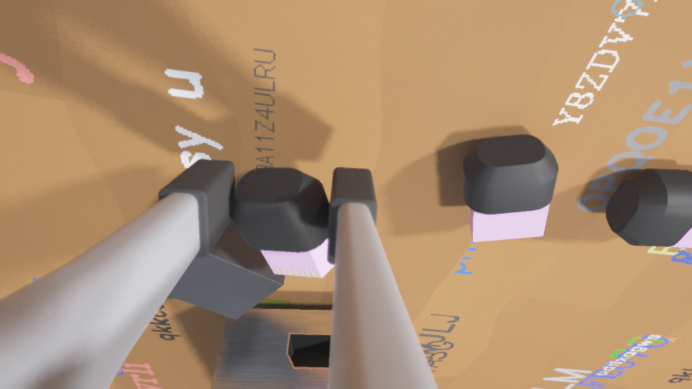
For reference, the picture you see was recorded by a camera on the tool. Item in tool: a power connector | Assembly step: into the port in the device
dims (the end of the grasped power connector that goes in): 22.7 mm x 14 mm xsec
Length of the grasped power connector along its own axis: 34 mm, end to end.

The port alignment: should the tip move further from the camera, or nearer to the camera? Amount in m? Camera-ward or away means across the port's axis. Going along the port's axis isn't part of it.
Nearer, 0.001 m
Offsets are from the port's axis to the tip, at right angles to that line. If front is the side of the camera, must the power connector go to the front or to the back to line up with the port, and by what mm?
To the front, 1 mm.
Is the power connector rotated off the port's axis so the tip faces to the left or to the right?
Right
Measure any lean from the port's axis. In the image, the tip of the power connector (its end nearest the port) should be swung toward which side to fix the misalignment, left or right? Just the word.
left
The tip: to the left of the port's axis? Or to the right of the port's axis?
Right
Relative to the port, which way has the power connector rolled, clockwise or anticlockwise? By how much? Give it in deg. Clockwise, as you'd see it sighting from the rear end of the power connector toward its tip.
Clockwise, 11°
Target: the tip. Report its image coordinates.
(304, 257)
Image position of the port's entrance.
(315, 350)
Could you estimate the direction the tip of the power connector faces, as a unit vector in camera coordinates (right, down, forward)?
[0.21, 0.66, 0.72]
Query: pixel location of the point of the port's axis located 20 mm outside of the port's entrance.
(311, 328)
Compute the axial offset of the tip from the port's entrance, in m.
0.066 m
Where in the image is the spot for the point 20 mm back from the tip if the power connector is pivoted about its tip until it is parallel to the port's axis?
(298, 217)
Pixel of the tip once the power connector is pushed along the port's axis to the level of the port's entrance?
(317, 346)
